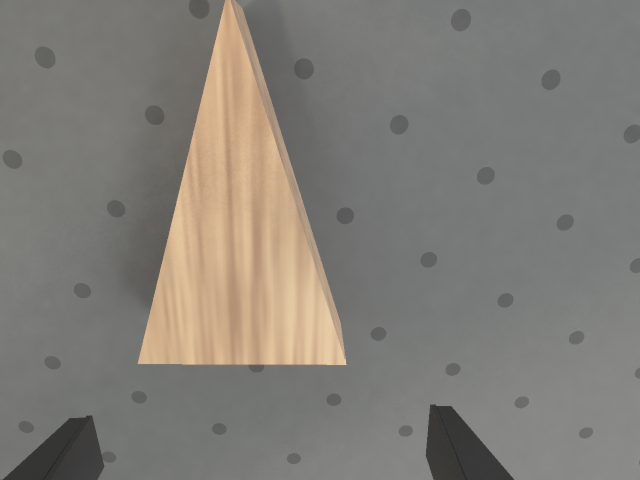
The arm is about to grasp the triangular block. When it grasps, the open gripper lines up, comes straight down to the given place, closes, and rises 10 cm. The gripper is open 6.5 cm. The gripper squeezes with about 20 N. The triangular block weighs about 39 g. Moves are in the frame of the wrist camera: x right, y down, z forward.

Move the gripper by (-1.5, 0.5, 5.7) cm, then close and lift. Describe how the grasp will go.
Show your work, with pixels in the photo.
Open fingertips: (141, 377) and (339, 371)
Their height above the table: 0.8 cm
Way in: clear.
Between the pads: nothing. They close 0.7 cm to the side of it.
Answer: The fingers miss it, and close on air.

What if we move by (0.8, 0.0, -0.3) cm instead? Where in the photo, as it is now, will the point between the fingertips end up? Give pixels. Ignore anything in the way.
(303, 441)

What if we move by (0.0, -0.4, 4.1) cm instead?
(282, 359)

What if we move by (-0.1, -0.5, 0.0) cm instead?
(259, 409)
